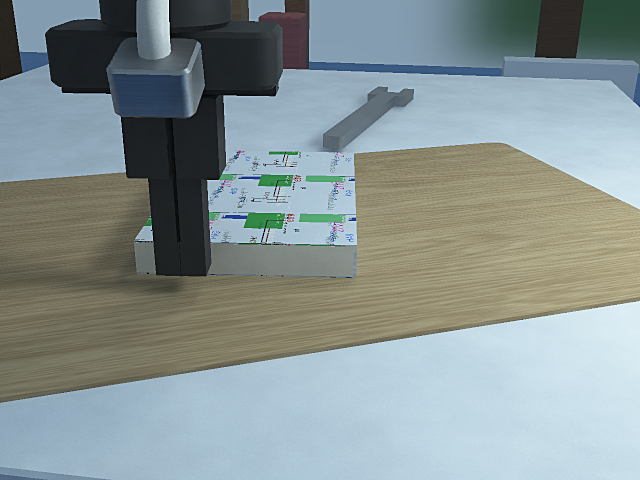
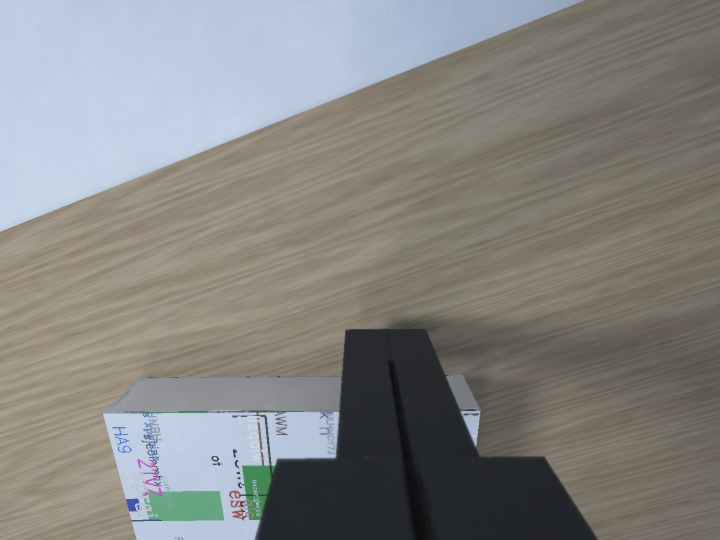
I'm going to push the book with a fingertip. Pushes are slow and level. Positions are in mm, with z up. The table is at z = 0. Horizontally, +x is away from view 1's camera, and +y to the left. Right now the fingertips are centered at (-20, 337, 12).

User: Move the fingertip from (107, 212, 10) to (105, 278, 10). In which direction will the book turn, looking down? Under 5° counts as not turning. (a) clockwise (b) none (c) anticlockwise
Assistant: b

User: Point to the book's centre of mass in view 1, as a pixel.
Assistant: (262, 203)
